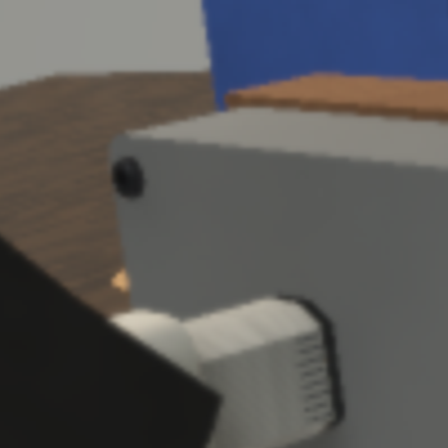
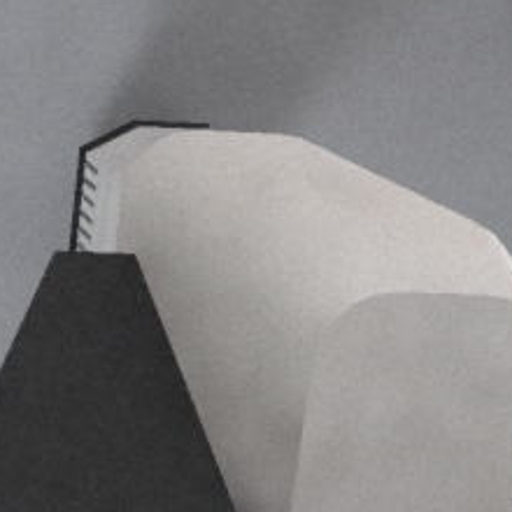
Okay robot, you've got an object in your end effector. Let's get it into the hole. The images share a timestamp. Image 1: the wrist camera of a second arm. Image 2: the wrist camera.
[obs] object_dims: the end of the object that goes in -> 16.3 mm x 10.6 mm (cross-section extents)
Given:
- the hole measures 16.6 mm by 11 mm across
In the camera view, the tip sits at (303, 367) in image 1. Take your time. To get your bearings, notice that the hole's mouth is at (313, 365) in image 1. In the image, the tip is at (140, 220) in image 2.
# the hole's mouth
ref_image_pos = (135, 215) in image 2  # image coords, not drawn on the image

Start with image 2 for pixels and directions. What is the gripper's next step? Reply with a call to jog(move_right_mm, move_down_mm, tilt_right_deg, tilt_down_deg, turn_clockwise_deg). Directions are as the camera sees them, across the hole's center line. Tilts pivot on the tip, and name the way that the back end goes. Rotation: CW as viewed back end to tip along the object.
jog(0.0, -0.1, 0, 0, 0)
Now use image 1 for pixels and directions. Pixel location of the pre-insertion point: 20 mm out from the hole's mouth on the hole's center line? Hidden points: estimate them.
(168, 410)
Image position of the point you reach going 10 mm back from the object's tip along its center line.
(232, 389)
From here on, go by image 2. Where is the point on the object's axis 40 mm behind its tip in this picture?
(360, 413)
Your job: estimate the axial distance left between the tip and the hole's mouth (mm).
1 mm
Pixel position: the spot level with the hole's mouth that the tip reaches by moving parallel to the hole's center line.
(135, 216)
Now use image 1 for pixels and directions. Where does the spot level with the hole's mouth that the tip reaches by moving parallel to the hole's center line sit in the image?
(313, 365)
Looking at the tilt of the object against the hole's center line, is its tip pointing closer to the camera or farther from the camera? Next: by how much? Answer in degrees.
Closer, 0.1°
